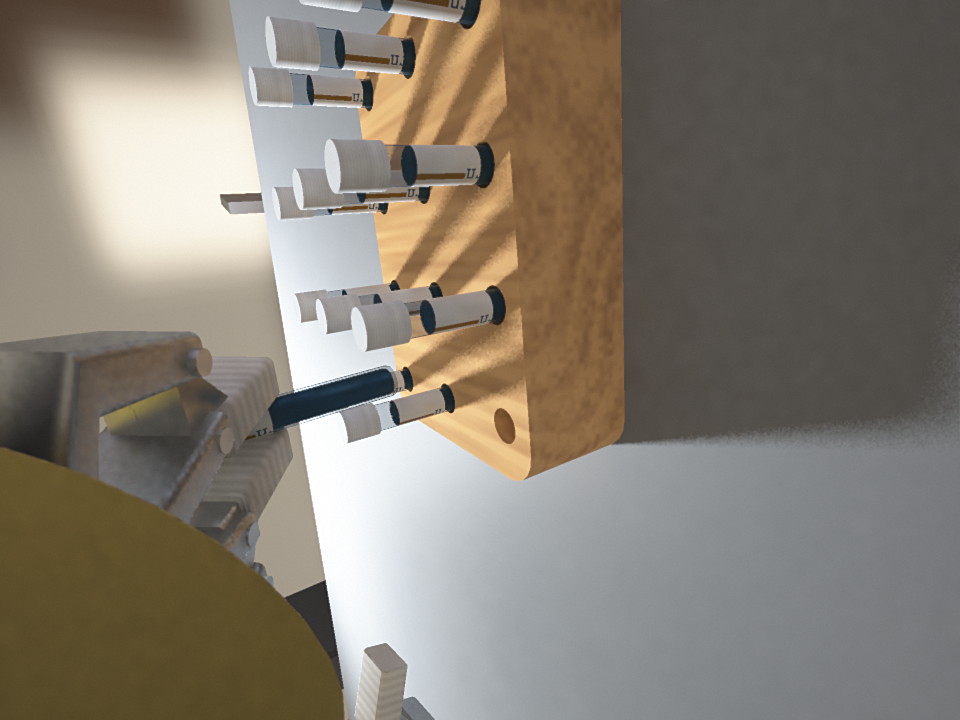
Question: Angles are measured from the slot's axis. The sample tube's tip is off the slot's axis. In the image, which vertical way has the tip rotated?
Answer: Up

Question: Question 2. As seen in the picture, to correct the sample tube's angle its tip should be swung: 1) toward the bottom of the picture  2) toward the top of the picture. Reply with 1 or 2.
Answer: 1

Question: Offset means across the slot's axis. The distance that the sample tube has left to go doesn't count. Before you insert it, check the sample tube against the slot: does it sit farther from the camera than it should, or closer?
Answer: Farther

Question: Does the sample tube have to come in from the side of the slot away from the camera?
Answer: Yes

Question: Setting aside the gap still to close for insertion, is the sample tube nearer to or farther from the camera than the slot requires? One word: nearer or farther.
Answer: farther

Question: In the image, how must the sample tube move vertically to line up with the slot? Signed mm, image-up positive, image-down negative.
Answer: -20.2 mm

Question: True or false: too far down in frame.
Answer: False

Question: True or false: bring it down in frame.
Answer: True

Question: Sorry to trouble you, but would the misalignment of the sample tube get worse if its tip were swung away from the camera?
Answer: Yes

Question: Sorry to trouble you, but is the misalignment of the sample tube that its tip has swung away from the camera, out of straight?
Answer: Yes

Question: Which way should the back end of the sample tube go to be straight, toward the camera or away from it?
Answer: Away from the camera, by 2°.
